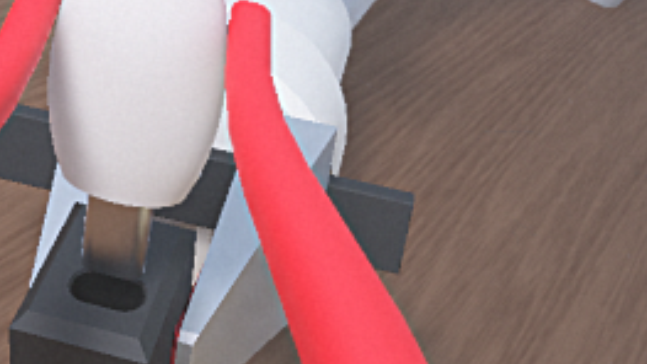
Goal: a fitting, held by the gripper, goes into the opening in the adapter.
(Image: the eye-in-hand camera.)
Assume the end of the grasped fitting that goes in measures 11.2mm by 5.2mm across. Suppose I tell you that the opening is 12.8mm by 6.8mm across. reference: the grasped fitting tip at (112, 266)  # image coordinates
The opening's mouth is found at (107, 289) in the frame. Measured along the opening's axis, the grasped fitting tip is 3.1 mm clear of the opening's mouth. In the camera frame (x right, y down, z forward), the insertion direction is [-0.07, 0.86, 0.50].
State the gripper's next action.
Tilt the fitting's rear end 4 deg left and 6 deg to the near side, pivoting on its tip. Roll it 2 deg clockwise, as seen from its rear end. Move the fitting 0.1 cm left and 0.2 cm to the near side. Then push it straight in.
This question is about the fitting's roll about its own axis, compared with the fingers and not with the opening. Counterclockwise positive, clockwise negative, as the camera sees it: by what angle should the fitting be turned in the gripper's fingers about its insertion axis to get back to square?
8°
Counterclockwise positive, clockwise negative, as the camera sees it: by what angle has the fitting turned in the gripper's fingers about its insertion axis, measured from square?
-8°
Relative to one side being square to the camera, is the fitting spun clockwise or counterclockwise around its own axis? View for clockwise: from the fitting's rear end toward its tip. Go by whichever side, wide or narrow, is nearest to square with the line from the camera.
clockwise
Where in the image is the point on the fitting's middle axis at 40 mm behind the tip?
(139, 61)
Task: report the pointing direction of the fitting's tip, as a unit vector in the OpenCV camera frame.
[-0.14, 0.91, 0.40]
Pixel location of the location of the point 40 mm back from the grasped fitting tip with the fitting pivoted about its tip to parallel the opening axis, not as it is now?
(120, 76)
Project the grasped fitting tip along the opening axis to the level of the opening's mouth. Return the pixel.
(112, 278)
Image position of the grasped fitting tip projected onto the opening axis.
(108, 276)
